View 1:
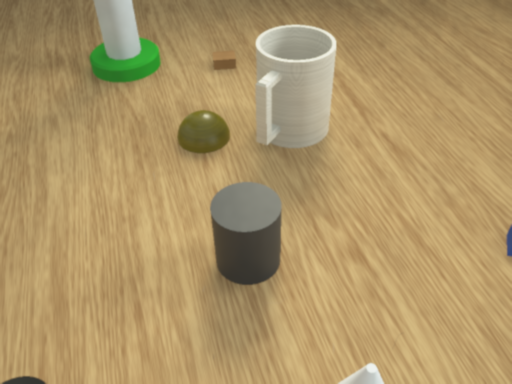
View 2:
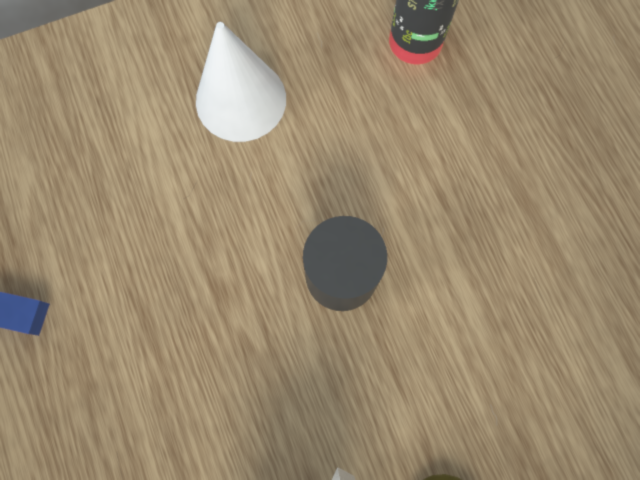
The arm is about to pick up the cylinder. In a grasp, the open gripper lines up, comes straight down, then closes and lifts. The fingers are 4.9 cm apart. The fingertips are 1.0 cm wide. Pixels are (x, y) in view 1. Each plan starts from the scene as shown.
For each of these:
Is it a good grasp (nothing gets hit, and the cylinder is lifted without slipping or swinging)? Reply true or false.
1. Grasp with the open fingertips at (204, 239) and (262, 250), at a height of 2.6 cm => false
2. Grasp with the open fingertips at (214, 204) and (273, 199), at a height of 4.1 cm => false
